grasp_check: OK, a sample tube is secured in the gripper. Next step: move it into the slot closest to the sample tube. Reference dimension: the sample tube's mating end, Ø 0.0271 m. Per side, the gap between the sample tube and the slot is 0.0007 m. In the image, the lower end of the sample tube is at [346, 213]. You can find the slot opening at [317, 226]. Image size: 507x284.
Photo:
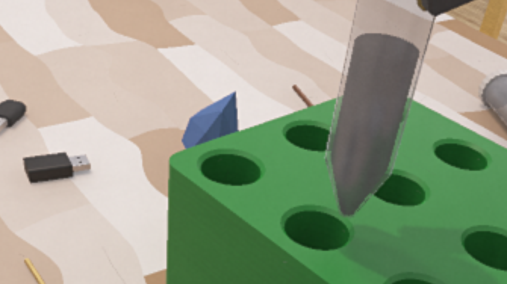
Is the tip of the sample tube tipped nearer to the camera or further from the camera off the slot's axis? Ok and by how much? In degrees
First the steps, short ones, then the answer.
Tip at [346, 213]
50 mm back along its center line: [373, 103]
If it were straight, that would be at [373, 103]
The difference has a component of 0.0 px nearer to the camera
At about 1.17 px/mm, that's 0.0 / 1.17 = 0.0 mm
Its rear end leans asin(0.0 / 50) = 0° that way
So: 0°
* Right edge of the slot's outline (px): [350, 233]
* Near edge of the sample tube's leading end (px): [345, 217]
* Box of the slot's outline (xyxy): [284, 207, 350, 247]
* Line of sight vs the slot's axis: 54°
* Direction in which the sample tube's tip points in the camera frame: [-0.13, 0.75, 0.65]
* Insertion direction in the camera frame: [-0.13, 0.75, 0.65]
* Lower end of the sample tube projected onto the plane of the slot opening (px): [341, 233]
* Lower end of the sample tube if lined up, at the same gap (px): [321, 206]
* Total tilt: 0°
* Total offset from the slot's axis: 10.8 mm
